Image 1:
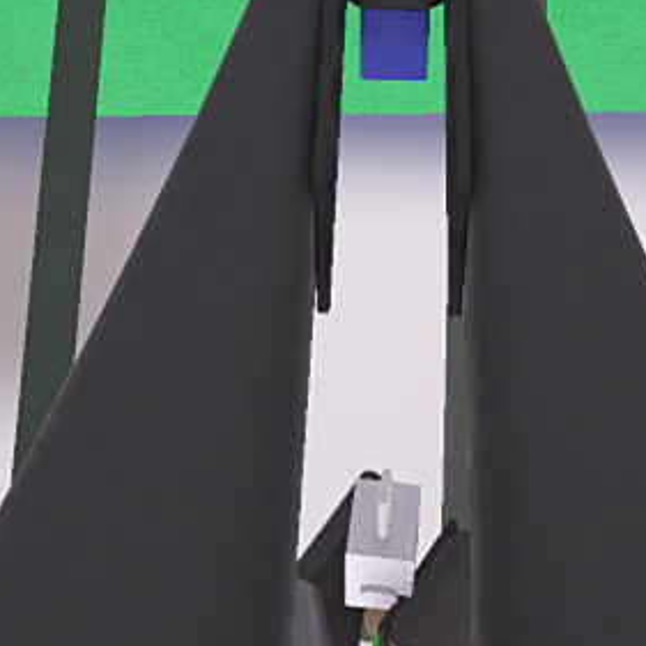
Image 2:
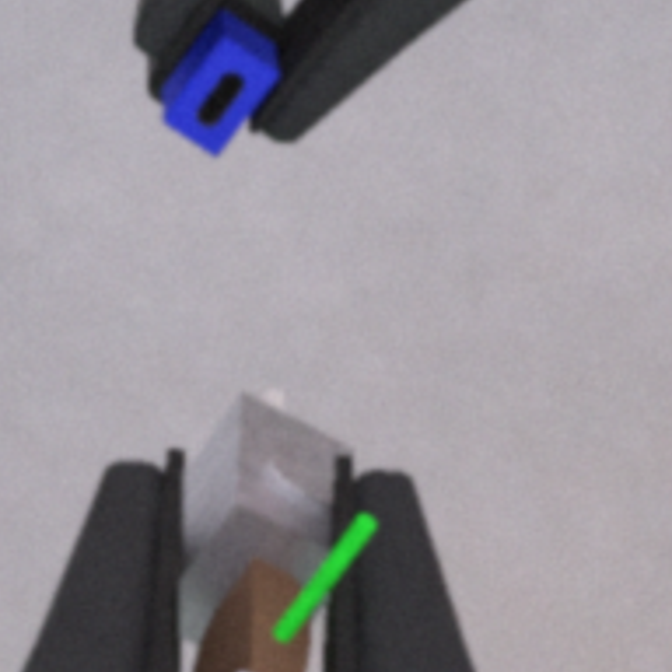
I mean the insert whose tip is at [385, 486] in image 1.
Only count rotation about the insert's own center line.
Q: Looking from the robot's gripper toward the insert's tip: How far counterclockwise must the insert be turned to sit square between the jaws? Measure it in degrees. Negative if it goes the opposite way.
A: 29

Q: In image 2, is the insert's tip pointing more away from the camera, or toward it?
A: Away
